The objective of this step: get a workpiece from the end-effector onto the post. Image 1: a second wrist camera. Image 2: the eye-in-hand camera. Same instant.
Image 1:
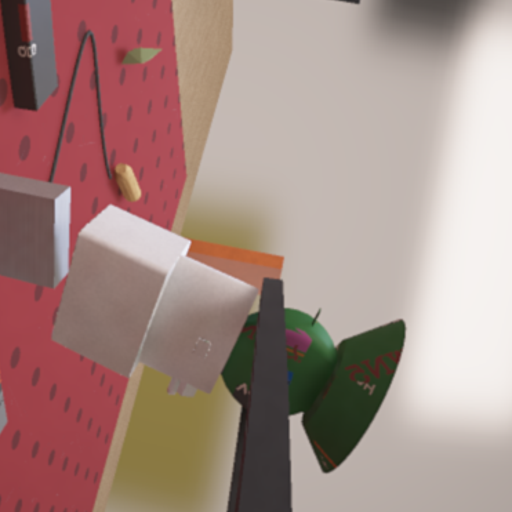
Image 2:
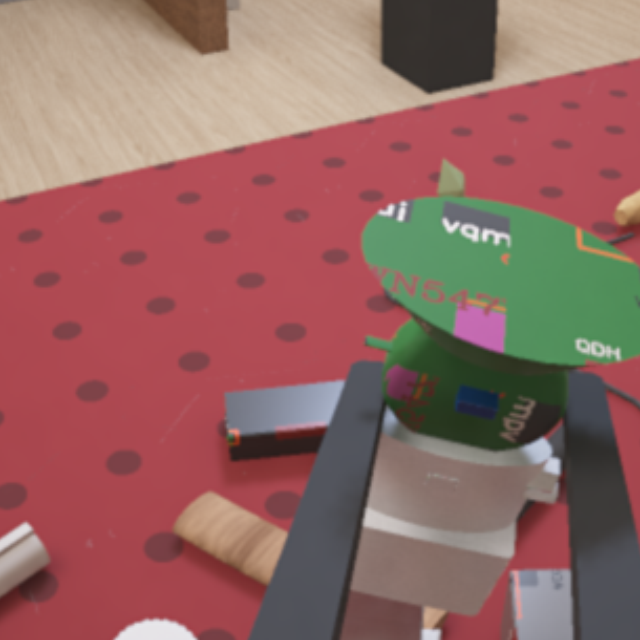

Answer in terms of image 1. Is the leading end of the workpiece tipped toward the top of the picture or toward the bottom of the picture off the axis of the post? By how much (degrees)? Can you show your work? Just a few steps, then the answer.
Leading end at (79, 272)
50 mm back along its center line: (268, 360)
If it were straight, that would be at (283, 315)
The difference has a component of 47.7 px toward the bottom of the picture
At about 4.24 px/mm, that's 47.7 / 4.24 = 11.2 mm
Its tail end leans asin(11.2 / 50) = 13° that way, so its leading end points toward the top of the picture
Final answer: up, 13 deg

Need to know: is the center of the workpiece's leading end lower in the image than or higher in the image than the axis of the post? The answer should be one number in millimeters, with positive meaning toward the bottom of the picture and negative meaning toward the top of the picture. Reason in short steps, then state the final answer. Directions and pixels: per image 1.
Leading end at (79, 272), post at (61, 238)
Gap along the axis ≈ 6.0 mm
Pushed straight on, it lands at (56, 267)
Its miss has a component of 29.7 px toward the bottom of the picture
Scale that way ≈ 4.07 px/mm
Offset = 29.7 / 4.07 = 7.3 mm
Final answer: 7.3

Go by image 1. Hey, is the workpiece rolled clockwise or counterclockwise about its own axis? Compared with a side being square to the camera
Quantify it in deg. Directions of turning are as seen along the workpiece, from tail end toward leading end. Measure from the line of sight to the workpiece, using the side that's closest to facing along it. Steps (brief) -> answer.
Across its leading end, its midline runs from (65, 323) to (95, 216)
Square to the camera, that would run from (50, 333) to (108, 212)
So it's rolled about 36° counterclockwise
Final answer: counterclockwise, 36 deg

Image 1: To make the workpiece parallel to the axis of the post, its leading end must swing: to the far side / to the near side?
far side

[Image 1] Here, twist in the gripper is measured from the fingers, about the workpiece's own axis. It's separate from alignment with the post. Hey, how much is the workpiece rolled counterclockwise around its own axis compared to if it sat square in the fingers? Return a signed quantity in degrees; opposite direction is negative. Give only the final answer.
-1
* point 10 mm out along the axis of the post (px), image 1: (99, 246)
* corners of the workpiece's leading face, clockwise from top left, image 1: (78, 230), (111, 202), (80, 306), (49, 341)
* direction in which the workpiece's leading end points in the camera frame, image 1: [-0.91, -0.40, 0.11]
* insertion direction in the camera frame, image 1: [-0.98, -0.18, 0.12]
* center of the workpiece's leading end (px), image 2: (398, 561)
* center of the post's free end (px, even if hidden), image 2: (365, 565)
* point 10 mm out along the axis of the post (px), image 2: (364, 533)
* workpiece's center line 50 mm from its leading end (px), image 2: (471, 392)
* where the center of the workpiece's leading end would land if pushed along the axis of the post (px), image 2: (397, 580)
